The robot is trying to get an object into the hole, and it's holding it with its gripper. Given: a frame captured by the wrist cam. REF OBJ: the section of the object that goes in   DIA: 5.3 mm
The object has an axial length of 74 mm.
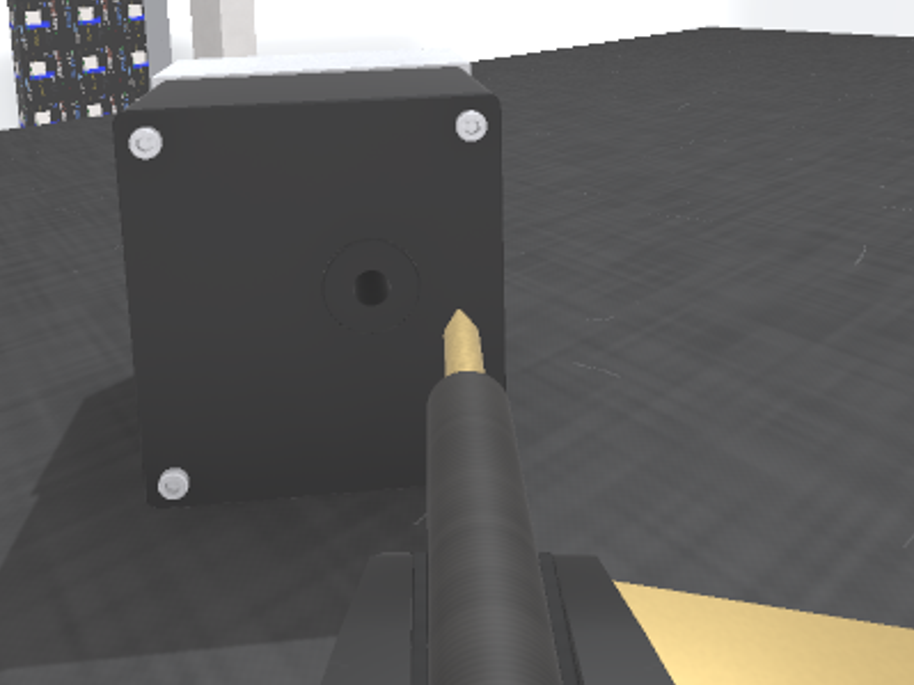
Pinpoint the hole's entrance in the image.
[371, 288]
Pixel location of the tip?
[459, 311]
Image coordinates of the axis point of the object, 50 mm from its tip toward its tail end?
[482, 551]
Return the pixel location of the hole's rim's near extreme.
[367, 271]
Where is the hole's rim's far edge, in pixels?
[375, 305]
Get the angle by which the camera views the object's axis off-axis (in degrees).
26 deg
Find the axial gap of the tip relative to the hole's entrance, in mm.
12.2 mm
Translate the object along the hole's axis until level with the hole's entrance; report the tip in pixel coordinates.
[447, 280]
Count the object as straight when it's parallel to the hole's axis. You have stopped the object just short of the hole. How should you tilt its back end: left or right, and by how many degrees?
Right, 7°
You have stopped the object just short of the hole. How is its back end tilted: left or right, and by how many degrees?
Left, 7°
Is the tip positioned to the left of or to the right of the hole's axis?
Right
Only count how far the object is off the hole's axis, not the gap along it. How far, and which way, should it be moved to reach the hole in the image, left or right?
13.2 mm left
